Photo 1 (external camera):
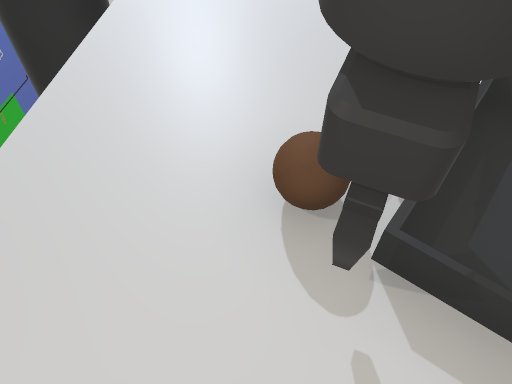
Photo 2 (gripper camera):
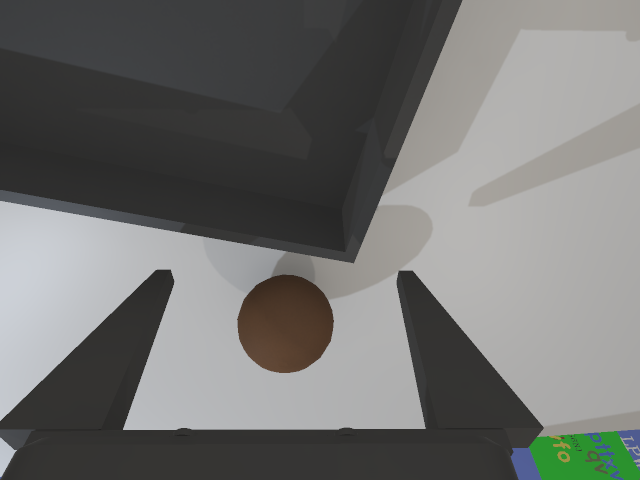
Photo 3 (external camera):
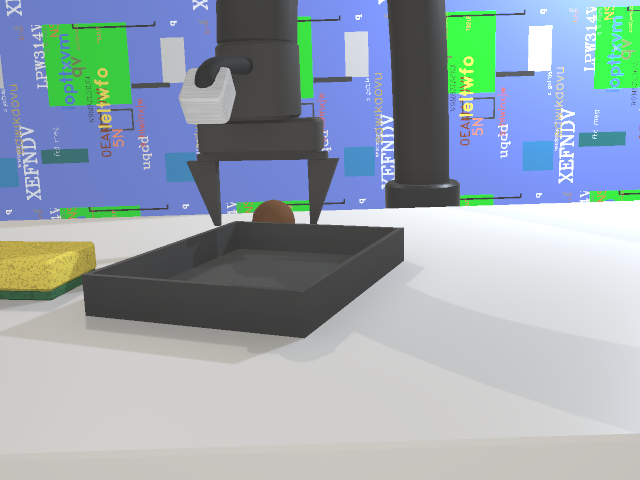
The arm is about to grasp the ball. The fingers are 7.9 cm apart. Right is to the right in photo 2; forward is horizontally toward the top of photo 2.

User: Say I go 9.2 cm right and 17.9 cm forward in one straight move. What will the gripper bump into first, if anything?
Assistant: The tray
